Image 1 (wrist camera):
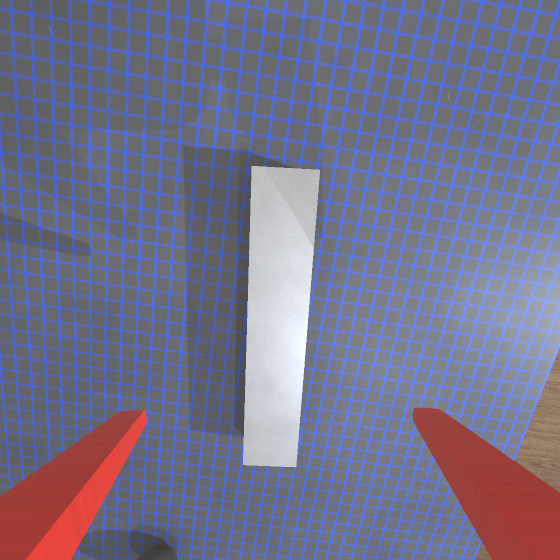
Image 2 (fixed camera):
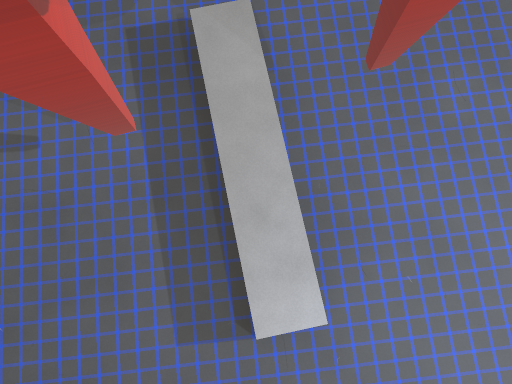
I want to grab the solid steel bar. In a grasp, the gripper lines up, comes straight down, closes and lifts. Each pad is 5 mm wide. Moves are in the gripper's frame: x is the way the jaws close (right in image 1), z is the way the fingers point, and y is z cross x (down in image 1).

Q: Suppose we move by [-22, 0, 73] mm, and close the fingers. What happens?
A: It's held firmly, and lifts cleanly.
